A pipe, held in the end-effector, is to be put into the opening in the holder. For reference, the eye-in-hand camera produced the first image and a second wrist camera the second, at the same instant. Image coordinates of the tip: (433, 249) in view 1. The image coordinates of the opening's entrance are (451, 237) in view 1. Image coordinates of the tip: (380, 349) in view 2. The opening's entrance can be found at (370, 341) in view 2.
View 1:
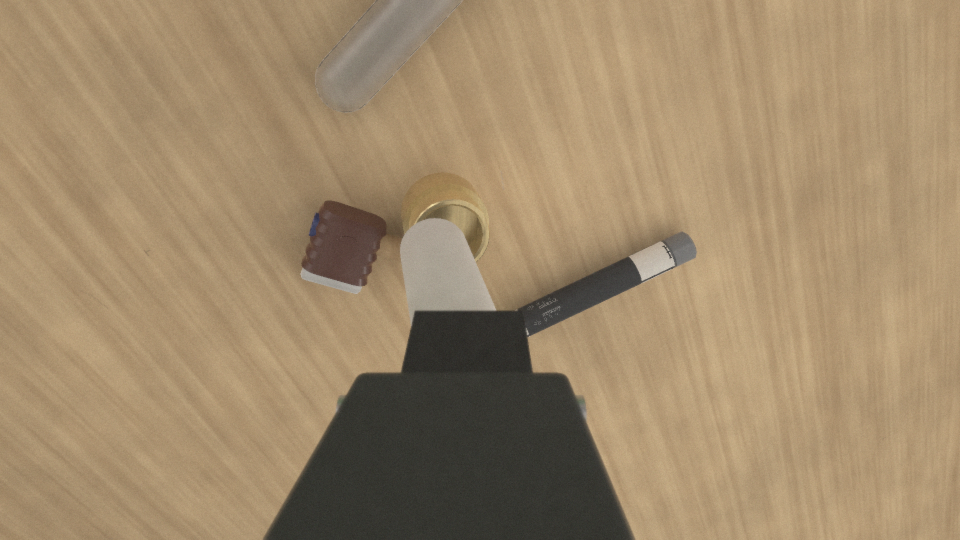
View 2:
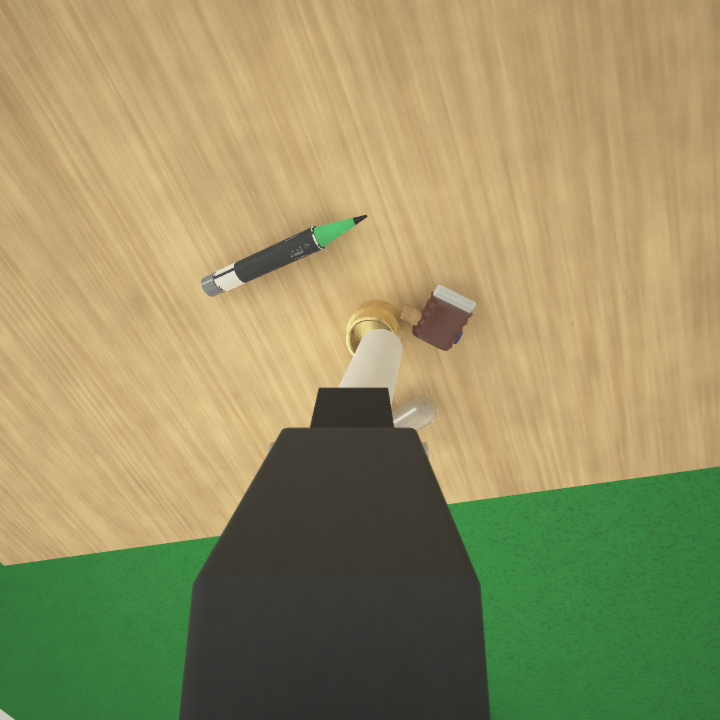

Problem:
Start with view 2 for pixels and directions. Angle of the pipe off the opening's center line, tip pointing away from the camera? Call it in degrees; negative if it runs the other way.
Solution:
0

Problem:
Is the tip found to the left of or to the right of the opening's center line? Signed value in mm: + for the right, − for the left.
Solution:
7.0

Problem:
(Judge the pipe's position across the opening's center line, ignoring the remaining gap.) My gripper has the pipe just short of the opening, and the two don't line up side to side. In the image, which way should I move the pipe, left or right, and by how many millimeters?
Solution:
Left, 7.0 mm

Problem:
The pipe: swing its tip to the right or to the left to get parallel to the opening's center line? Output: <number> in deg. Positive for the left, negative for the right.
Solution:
0

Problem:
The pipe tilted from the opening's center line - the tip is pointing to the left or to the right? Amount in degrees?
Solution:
0°

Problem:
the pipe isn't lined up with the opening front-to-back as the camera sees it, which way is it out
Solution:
forward, toward the camera

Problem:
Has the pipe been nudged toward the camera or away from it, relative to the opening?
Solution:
Toward it
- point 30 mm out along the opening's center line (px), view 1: (464, 274)
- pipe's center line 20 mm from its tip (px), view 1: (441, 275)
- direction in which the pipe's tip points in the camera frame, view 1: [-0.19, -0.43, 0.88]
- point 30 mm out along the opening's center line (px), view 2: (360, 364)
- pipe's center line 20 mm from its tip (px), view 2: (375, 365)
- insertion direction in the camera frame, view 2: [0.19, -0.43, 0.88]
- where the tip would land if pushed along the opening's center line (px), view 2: (383, 342)
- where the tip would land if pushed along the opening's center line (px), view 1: (430, 239)

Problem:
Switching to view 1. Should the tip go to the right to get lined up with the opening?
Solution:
yes

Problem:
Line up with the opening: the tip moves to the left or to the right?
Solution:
right
